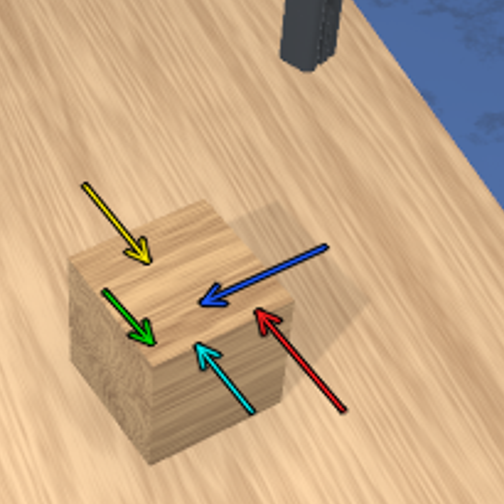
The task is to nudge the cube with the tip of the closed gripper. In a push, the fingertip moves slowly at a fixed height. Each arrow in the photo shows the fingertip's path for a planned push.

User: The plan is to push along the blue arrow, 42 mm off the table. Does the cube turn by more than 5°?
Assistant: No.
